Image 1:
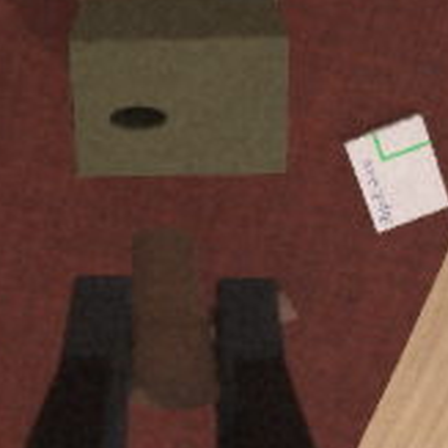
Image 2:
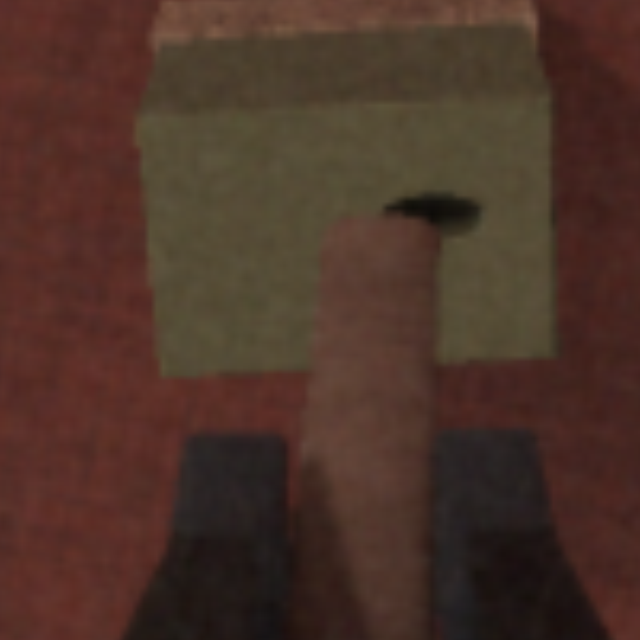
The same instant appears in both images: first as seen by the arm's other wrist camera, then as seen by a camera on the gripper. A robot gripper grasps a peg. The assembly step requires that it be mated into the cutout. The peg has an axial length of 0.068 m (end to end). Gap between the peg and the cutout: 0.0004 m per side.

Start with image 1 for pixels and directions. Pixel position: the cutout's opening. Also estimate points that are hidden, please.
(137, 118)
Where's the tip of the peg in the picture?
(162, 238)
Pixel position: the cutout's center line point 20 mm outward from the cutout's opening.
(133, 154)
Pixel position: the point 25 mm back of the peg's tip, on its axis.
(166, 281)
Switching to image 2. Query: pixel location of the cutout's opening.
(432, 219)
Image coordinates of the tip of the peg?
(381, 235)
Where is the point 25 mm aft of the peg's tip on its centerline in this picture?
(374, 368)
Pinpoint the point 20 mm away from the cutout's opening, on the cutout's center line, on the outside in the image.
(439, 275)
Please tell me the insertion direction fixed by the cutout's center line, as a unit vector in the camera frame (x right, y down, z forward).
[0.02, -0.43, 0.90]
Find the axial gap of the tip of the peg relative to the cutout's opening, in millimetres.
36.8
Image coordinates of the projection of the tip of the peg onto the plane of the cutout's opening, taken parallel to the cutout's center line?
(376, 136)
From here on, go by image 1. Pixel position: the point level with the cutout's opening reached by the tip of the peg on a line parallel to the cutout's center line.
(165, 160)
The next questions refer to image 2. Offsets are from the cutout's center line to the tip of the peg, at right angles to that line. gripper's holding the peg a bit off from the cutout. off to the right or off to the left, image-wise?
to the left
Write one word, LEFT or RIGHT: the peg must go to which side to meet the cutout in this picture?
RIGHT
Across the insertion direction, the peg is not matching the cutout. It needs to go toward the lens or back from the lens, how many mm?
Back from the lens, 10.7 mm.
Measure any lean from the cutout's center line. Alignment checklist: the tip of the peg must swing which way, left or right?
left
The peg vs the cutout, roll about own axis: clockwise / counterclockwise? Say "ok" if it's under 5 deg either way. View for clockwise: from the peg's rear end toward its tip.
ok
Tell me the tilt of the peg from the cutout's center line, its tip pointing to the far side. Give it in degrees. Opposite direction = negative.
-11.1
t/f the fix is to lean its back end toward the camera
true
